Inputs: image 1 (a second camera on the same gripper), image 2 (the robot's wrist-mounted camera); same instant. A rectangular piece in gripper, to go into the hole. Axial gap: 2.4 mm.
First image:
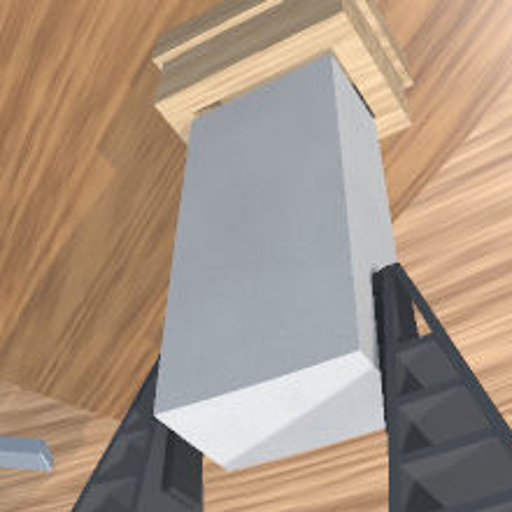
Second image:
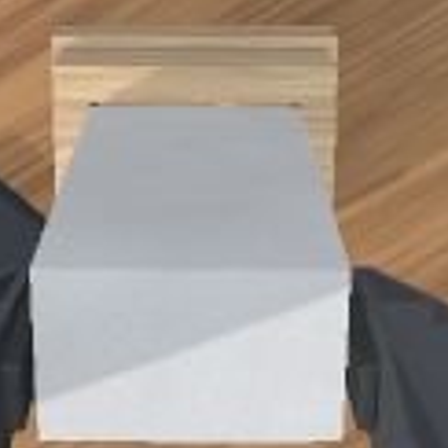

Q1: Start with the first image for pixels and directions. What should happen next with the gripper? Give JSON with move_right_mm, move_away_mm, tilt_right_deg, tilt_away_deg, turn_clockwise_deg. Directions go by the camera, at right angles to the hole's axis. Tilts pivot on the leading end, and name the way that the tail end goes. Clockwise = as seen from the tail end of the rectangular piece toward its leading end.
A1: {"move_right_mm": 0.0, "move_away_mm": 0.0, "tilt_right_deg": -1, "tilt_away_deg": 0, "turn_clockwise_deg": 0}
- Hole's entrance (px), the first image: x=284, y=115
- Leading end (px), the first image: x=283, y=121
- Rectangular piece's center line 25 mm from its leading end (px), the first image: x=284, y=196
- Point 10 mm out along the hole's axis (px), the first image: x=283, y=142
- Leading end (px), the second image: x=194, y=168
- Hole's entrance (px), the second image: x=194, y=164
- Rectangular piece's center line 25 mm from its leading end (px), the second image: x=193, y=214
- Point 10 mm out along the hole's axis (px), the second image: x=194, y=181
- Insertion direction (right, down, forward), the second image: [0.00, -0.28, 0.96]
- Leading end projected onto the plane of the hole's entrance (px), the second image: x=194, y=164
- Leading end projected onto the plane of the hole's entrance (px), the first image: x=283, y=115
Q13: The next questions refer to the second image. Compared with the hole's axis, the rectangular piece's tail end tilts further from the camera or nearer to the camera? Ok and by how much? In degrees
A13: 0°
